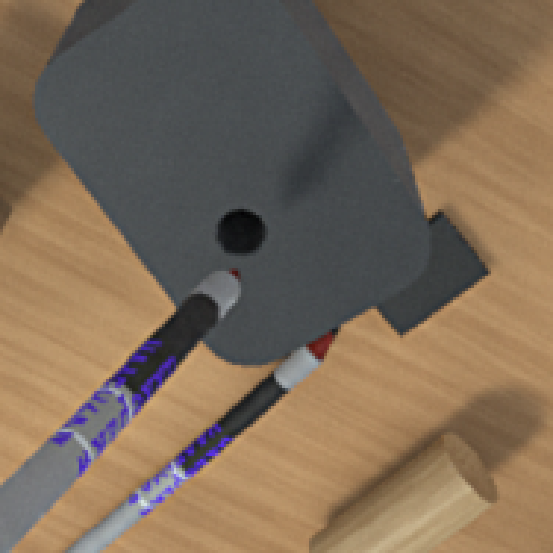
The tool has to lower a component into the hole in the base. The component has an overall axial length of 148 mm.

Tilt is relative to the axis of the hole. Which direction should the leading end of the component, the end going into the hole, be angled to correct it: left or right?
left
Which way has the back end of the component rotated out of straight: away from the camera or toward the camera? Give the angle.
Toward the camera, 4°
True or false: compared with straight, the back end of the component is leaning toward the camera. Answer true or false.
true
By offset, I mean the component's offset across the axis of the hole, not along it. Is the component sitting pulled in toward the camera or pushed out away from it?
Pushed out away from the camera, 3 mm.
